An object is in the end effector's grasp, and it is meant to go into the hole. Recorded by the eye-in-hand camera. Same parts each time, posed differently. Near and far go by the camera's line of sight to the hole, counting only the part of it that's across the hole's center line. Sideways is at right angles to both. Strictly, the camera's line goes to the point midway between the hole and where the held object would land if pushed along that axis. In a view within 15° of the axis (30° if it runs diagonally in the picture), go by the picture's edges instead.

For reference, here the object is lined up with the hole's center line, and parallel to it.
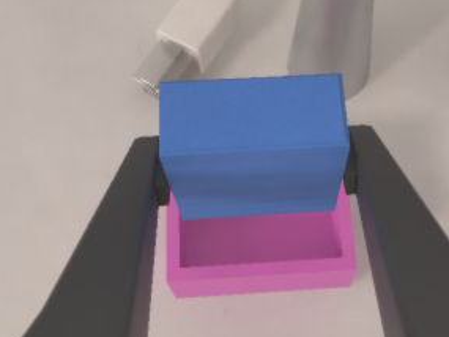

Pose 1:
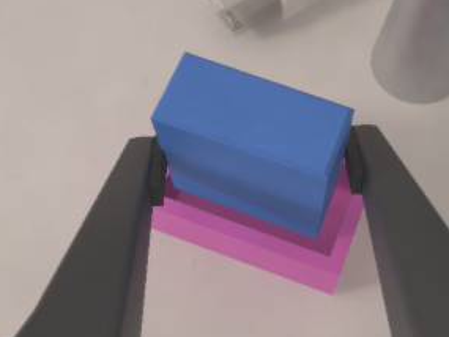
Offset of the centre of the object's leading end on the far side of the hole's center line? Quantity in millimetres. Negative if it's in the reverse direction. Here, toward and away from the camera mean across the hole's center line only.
-1.5
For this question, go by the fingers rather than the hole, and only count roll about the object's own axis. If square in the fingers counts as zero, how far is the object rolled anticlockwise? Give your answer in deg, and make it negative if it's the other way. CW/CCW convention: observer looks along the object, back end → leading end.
-25
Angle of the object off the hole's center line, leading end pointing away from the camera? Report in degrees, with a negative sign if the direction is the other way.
0
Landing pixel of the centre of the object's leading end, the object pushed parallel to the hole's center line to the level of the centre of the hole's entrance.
[257, 188]

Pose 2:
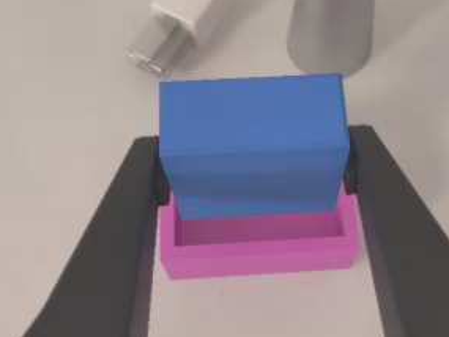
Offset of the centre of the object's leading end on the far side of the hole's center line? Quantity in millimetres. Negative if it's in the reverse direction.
-2.7
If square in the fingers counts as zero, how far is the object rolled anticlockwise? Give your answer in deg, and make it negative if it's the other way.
0
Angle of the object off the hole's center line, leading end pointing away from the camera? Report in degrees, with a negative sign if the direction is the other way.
0
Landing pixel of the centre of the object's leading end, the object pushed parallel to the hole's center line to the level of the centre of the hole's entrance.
[258, 208]

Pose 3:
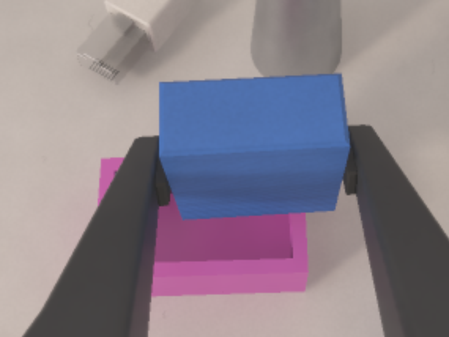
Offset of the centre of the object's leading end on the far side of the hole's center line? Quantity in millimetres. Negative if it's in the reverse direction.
2.4
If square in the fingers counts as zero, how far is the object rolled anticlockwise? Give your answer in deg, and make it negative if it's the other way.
0
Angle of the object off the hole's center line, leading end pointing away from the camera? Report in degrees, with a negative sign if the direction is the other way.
0
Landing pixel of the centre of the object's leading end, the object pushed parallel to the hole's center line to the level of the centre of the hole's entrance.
[257, 193]

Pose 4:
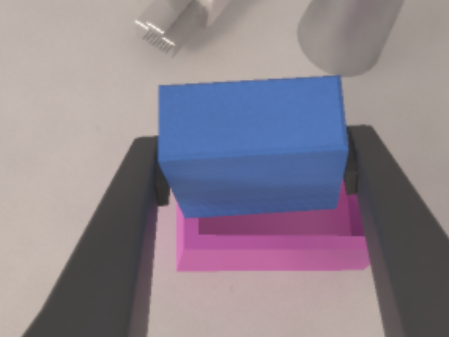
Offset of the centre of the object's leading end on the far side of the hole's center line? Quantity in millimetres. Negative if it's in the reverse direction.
-3.7
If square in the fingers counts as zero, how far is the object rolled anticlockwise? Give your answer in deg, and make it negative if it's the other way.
0
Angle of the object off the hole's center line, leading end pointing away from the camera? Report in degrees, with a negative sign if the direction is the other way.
8
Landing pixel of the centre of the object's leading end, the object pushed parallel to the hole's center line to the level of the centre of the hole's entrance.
[256, 189]

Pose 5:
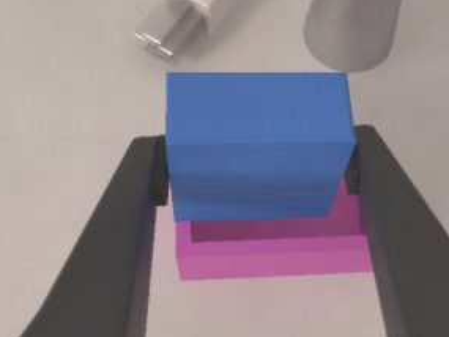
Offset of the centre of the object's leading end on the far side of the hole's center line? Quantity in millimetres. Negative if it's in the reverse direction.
-1.2
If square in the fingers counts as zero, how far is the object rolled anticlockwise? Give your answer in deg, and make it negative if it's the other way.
0
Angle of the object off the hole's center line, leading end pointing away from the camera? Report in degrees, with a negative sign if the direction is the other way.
-3
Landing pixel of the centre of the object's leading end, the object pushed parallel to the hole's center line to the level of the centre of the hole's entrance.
[250, 192]

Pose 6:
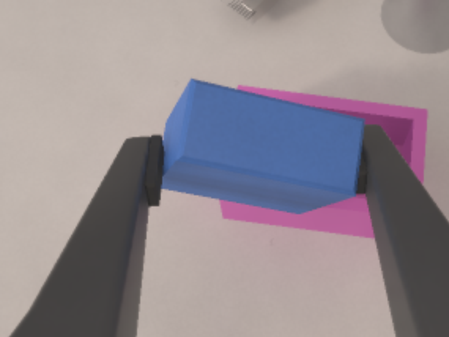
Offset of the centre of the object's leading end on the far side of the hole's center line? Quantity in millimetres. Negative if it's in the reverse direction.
-8.0
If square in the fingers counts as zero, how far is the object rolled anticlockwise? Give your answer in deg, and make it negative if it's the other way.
-12
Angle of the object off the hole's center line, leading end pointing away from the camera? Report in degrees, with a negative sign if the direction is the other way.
13
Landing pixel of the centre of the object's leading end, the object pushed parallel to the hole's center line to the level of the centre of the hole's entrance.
[234, 179]

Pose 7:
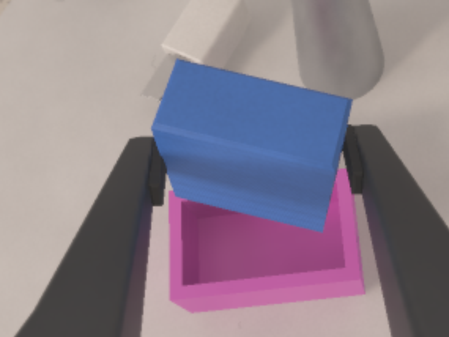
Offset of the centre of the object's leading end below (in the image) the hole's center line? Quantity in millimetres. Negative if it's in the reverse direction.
-4.7
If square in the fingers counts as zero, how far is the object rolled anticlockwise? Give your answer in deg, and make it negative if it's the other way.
-18
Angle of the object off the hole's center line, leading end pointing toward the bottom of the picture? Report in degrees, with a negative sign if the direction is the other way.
2
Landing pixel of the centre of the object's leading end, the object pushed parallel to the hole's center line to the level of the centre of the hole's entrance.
[274, 214]
